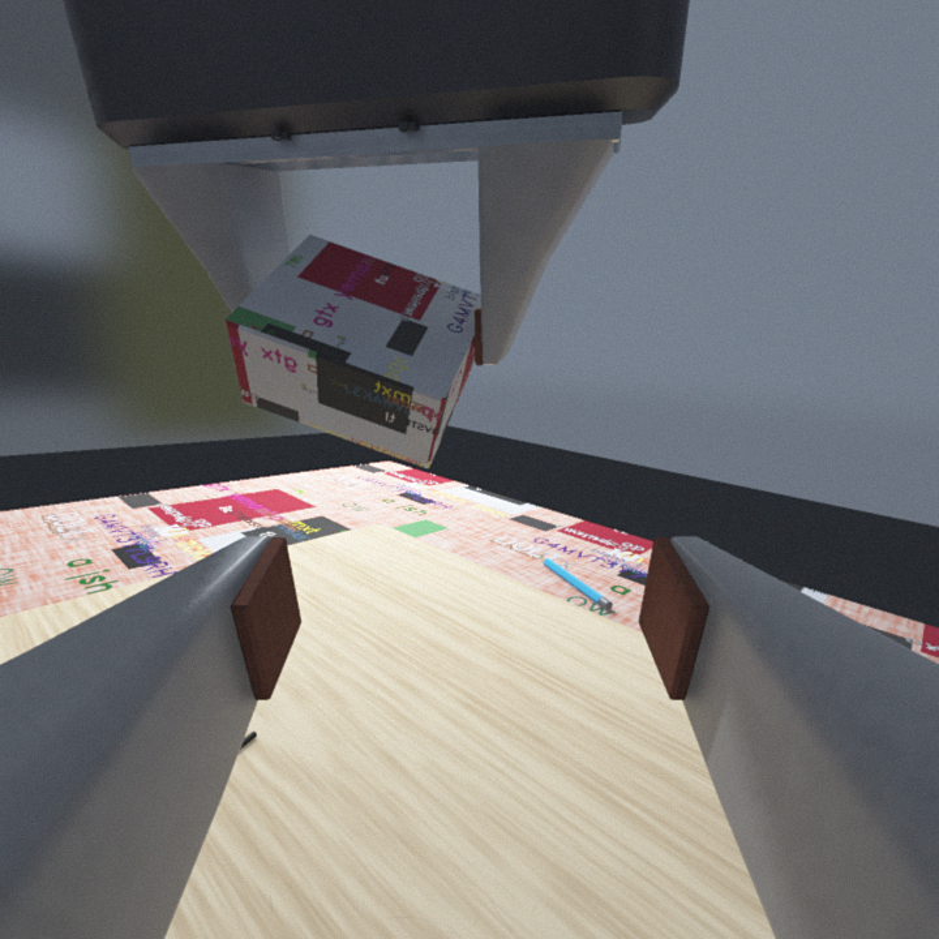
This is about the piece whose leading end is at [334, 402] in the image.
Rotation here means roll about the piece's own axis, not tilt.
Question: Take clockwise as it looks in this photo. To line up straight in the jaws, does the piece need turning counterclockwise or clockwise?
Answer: Counterclockwise
